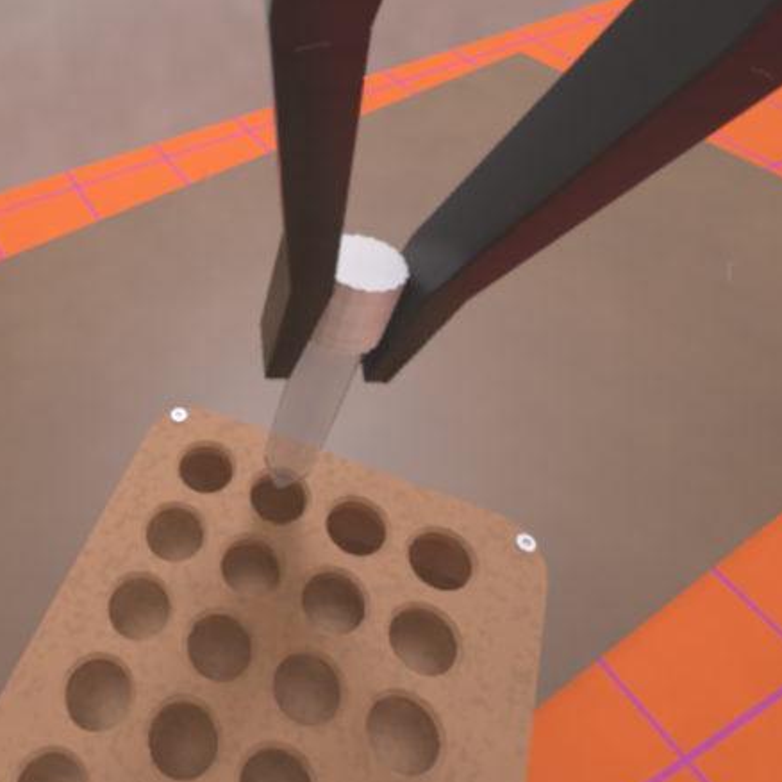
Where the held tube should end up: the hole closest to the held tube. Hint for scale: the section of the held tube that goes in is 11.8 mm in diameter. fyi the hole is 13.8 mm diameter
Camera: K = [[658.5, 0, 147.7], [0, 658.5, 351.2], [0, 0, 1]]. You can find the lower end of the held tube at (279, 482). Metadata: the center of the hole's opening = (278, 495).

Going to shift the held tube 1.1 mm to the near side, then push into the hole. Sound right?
Not yet. Tilt the held tube's upper end 5 degrees left and 5 degrees to the near side, pivoting on its tip. Then make that move, and slide it straight in.
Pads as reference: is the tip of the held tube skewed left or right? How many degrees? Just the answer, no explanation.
0 degrees
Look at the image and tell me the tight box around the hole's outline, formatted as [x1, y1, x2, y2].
[250, 470, 307, 521]
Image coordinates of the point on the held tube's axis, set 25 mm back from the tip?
(303, 418)
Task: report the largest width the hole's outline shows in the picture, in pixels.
58
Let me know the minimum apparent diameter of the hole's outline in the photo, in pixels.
50
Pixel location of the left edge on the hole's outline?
(250, 488)
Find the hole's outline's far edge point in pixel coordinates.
(283, 471)
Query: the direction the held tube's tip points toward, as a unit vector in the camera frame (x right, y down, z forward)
[-0.06, 0.68, 0.73]
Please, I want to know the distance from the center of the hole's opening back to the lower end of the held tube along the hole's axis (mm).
4.3
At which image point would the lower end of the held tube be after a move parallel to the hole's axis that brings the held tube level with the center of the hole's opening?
(277, 490)
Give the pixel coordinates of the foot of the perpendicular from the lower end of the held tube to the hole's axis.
(280, 487)
